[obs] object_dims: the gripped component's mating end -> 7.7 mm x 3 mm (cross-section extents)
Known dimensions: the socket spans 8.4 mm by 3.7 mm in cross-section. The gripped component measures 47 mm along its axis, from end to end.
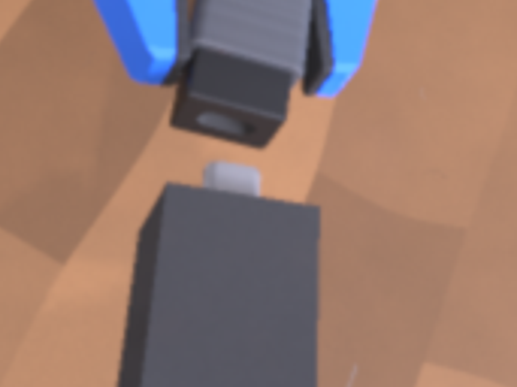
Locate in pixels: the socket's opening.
(227, 124)
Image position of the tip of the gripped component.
(232, 168)
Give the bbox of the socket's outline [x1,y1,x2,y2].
[198, 113, 255, 134]
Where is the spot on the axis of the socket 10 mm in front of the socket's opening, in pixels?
(216, 186)
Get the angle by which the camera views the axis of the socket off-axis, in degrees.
59°
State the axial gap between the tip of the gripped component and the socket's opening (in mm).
12.2 mm
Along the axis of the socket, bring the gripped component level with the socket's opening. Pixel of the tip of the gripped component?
(244, 90)
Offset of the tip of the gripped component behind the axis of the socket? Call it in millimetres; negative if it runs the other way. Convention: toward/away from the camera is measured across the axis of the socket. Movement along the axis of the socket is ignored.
-9.5
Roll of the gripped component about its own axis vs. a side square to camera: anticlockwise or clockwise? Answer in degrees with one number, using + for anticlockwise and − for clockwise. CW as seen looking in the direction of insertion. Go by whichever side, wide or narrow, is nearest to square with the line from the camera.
-15
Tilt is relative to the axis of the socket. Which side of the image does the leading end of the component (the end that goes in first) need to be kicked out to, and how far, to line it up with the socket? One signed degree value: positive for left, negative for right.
-4°
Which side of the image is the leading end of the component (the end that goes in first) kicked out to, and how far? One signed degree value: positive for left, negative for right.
4°
